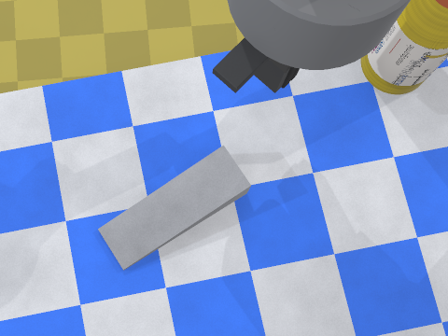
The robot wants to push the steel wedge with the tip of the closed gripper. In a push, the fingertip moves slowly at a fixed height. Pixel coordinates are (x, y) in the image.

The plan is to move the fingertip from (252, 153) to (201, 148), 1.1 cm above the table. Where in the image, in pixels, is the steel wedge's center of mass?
(188, 199)

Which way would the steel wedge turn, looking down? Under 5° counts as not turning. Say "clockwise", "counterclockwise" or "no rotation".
counterclockwise
